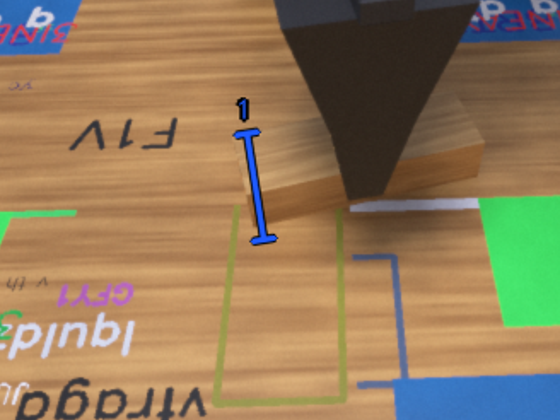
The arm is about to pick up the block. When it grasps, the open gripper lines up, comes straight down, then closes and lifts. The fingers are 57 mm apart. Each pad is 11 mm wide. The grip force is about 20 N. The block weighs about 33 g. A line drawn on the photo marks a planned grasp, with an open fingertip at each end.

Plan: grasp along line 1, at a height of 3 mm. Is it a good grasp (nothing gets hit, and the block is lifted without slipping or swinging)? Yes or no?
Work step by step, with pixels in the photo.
Open fingertips: [247, 133] and [263, 239]
Way in: clear.
The fingers overlap it by 16 mm from their tips.
Width at the pads: 31 mm
Once gripped, the pads press on it head-on.
Weight: about 33 g
Center of mass: [357, 156], 43 mm horizontally from the middle of where it's gripped
The pads can hold that.
Answer: Yes
